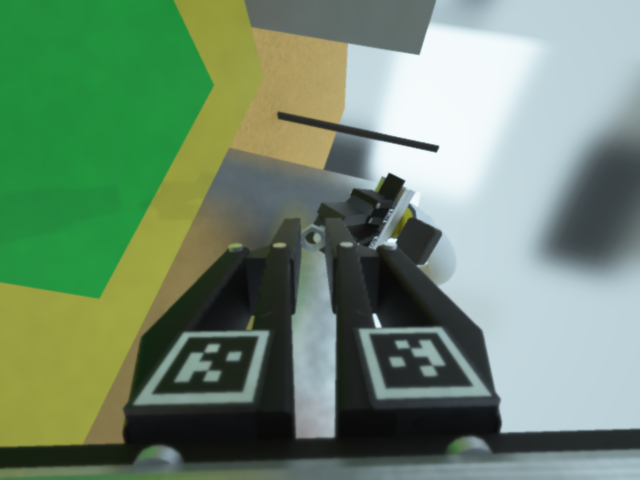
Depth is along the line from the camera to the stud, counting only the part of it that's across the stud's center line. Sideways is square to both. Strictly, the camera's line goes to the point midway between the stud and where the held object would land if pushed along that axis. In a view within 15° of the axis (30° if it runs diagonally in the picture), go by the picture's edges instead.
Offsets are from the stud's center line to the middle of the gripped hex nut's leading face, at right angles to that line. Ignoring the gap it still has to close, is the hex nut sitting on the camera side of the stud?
Yes
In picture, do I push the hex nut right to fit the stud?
Yes
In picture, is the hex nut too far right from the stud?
No
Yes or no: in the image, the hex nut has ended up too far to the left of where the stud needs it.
Yes
